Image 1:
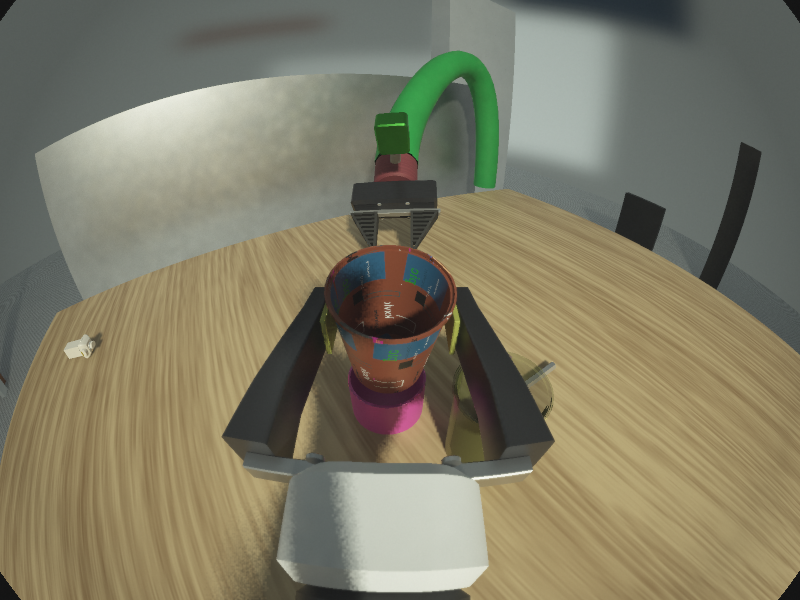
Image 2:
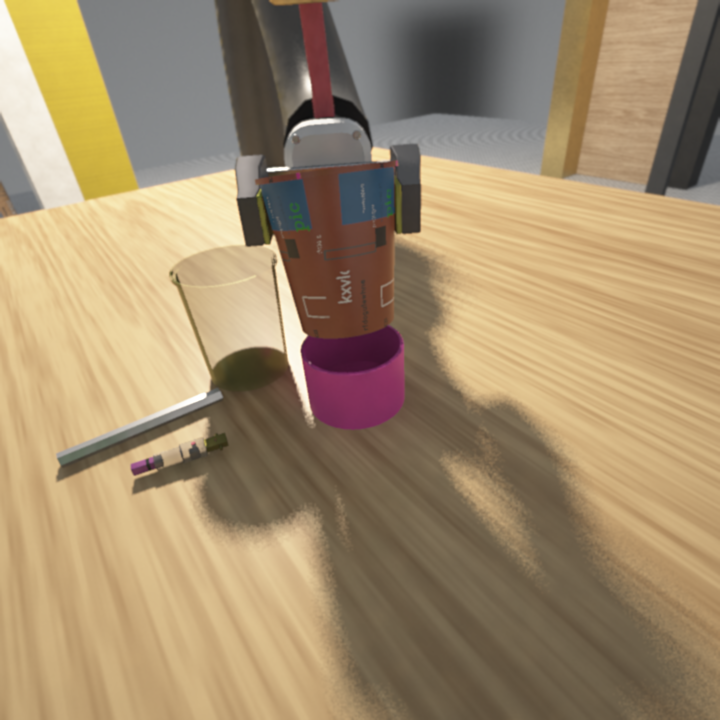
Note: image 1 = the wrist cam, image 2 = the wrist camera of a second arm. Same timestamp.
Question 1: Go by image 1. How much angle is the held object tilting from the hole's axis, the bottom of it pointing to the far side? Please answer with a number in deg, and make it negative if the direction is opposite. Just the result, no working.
12.7

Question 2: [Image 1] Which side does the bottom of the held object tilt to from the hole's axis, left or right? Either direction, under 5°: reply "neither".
neither

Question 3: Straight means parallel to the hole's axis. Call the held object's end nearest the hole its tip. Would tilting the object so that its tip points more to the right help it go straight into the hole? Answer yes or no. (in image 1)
yes
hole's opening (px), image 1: (386, 375)
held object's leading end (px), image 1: (387, 361)
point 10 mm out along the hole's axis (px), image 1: (386, 365)
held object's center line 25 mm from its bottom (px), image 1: (388, 338)
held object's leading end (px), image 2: (347, 322)
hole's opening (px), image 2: (351, 343)
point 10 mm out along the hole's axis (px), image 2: (349, 326)
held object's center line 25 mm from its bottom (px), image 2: (340, 268)
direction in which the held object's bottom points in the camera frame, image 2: [0.12, 0.92, 0.37]
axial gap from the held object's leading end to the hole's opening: 13 mm
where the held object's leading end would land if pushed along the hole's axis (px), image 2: (350, 344)
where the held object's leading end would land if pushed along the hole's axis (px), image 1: (388, 374)
